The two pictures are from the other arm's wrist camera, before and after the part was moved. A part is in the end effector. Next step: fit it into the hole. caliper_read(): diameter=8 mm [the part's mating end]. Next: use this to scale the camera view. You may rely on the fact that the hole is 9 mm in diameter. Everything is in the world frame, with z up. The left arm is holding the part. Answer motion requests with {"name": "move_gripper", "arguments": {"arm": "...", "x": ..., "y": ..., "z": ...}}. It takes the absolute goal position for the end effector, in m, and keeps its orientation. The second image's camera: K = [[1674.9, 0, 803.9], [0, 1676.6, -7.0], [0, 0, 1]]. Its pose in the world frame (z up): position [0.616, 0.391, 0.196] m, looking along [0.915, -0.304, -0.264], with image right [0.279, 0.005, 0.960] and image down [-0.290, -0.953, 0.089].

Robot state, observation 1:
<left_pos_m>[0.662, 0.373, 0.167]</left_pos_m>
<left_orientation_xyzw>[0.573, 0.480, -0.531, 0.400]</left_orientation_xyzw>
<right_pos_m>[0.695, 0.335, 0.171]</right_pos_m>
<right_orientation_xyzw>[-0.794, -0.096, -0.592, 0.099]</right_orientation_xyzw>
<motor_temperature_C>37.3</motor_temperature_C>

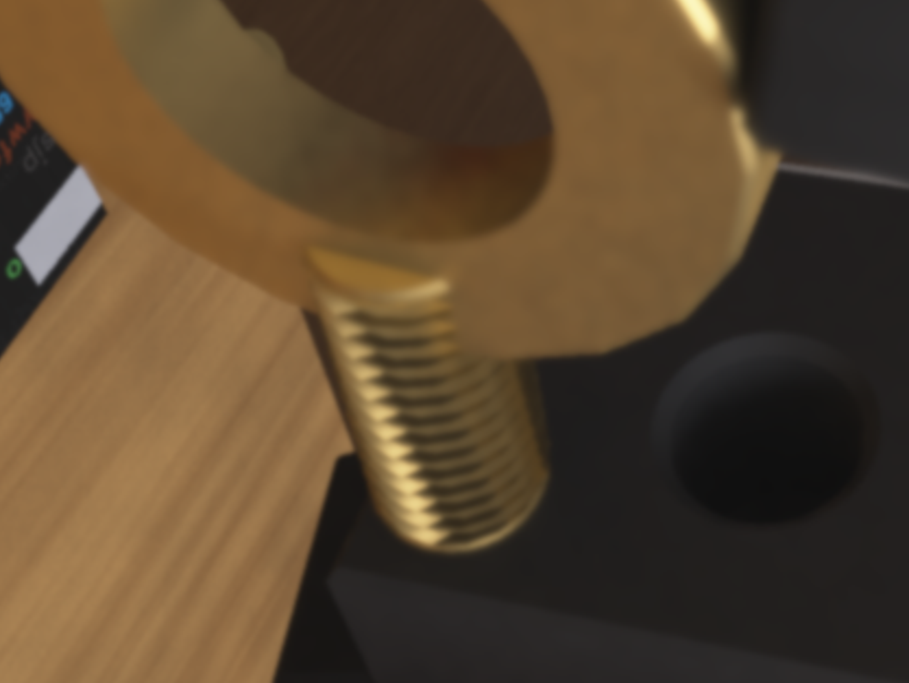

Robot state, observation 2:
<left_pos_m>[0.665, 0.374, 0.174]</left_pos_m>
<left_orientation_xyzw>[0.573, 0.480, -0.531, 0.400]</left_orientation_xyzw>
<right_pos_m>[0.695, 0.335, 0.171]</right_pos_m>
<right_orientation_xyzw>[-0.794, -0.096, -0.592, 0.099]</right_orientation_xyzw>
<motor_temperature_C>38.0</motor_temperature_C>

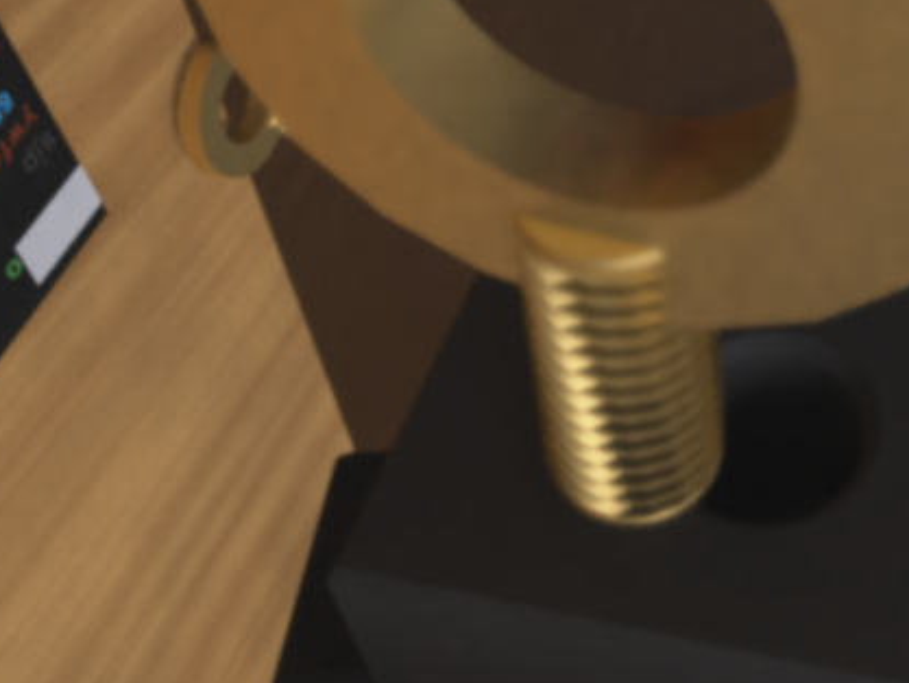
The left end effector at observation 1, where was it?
[0.662, 0.373, 0.167]
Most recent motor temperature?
38.0 C
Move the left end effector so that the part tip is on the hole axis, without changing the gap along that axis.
{"name": "move_gripper", "arguments": {"arm": "left", "x": 0.668, "y": 0.375, "z": 0.179}}
